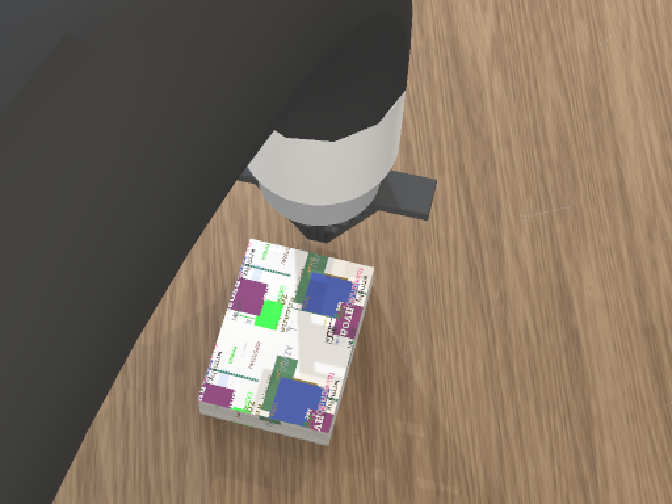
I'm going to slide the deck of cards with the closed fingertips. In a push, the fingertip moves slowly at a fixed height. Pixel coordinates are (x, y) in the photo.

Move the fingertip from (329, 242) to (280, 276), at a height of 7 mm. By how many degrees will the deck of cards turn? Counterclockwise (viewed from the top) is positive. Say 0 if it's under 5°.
10
